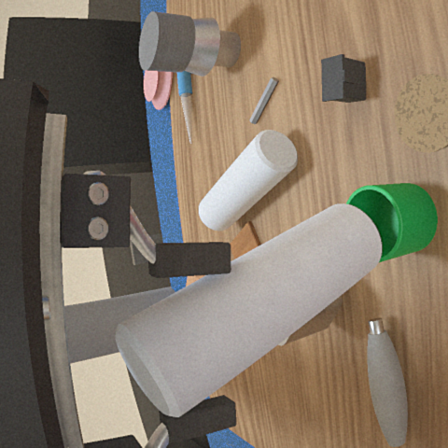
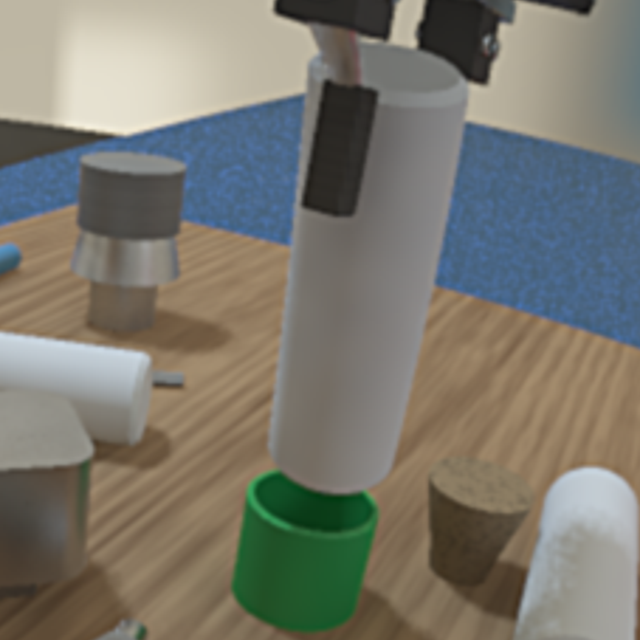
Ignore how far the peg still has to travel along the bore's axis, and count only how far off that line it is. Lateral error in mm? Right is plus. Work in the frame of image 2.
1.8 mm
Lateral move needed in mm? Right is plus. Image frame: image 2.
-1.8 mm
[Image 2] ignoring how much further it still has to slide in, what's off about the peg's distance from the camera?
it's too close
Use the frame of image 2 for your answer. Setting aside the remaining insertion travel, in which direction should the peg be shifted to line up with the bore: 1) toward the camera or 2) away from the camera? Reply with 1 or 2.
2
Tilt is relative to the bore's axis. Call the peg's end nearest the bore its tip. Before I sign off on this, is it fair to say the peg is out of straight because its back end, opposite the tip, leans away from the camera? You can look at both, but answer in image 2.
No
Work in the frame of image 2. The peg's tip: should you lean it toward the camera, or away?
toward
